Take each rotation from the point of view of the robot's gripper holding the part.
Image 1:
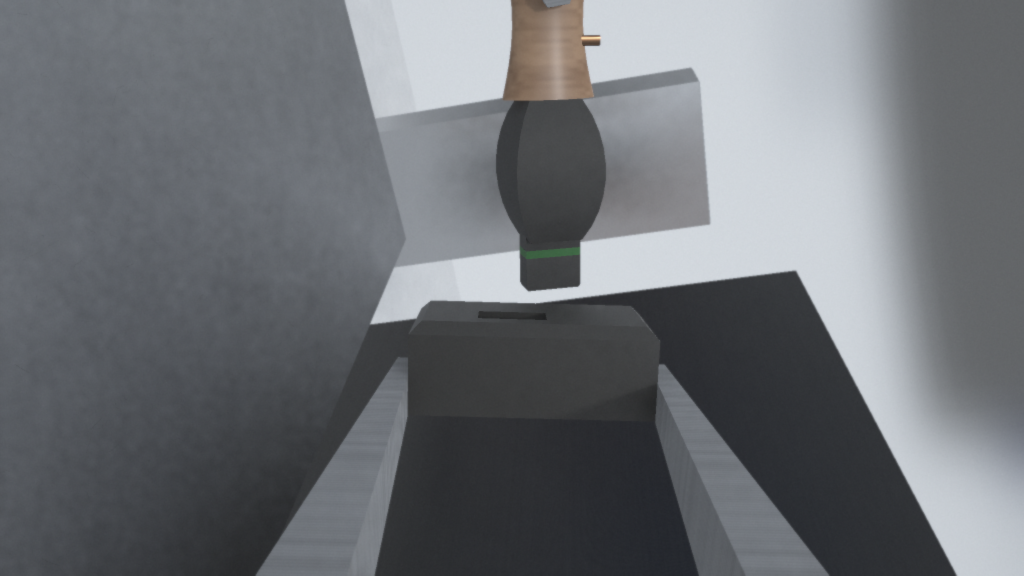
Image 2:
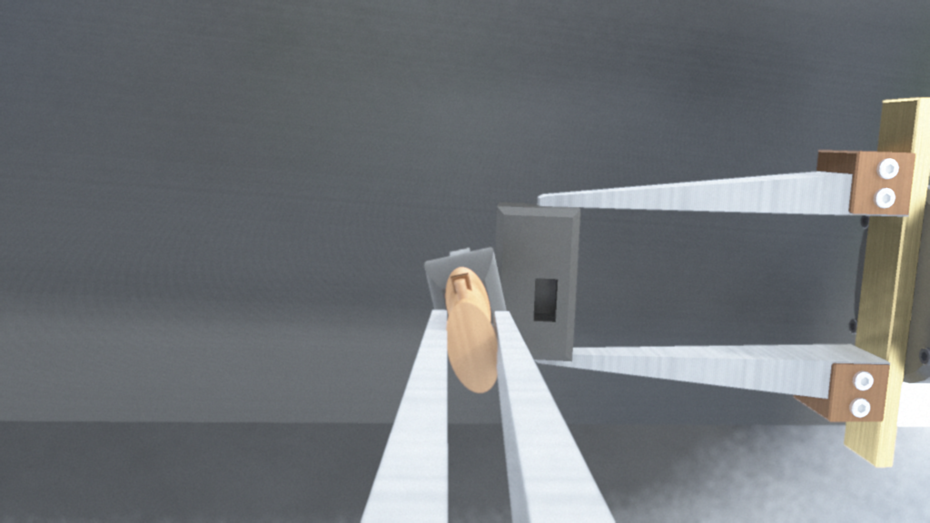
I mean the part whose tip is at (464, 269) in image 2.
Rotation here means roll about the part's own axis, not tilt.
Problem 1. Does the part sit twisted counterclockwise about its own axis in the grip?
yes
